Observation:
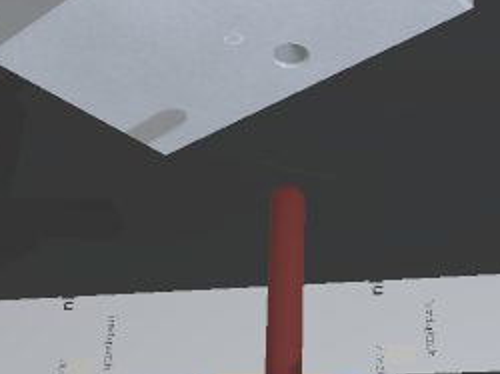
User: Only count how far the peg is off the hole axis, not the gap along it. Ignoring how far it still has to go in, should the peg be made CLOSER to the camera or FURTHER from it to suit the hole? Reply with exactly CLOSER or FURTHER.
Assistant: FURTHER
